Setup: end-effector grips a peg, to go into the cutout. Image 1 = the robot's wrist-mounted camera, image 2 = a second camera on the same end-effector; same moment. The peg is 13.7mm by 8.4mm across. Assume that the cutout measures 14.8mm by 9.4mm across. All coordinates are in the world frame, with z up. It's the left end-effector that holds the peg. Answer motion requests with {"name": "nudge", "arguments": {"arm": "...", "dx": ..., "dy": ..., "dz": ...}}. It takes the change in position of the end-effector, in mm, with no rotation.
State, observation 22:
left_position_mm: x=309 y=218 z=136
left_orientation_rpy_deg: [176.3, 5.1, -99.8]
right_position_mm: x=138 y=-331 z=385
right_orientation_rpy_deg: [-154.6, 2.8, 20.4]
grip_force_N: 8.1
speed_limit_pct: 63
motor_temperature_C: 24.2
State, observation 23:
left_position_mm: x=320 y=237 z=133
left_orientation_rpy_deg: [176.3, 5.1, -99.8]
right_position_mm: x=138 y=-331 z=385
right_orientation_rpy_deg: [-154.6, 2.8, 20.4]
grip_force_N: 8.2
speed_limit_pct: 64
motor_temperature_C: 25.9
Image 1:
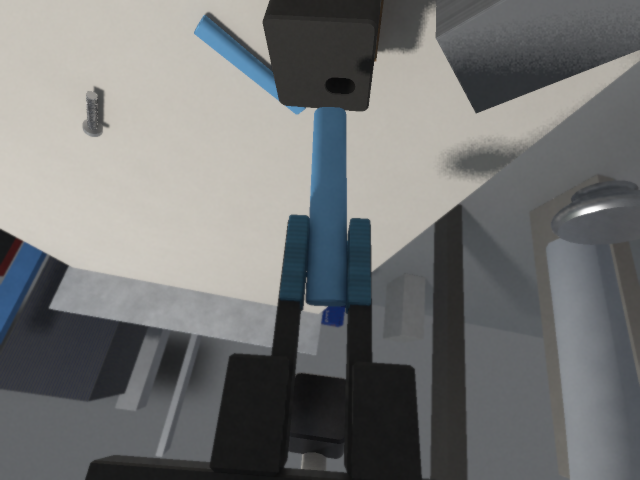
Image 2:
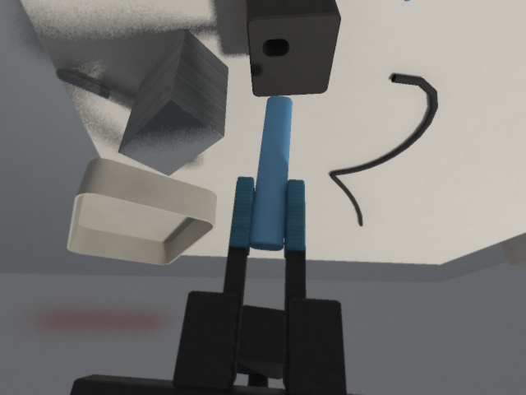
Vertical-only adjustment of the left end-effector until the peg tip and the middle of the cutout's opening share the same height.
{"name": "nudge", "arguments": {"arm": "left", "dx": 0, "dy": 0, "dz": -30}}
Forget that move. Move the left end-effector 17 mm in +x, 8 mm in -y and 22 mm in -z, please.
{"name": "nudge", "arguments": {"arm": "left", "dx": 17, "dy": -8, "dz": -22}}
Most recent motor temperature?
25.9 C
